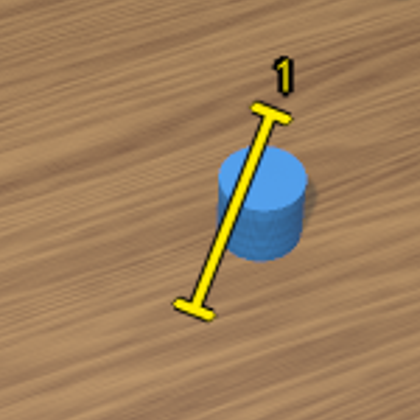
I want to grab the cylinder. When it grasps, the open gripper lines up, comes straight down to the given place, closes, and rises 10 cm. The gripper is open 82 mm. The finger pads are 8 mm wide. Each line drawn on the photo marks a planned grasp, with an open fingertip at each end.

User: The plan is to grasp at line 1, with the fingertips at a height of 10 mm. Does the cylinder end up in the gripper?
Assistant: Yes.
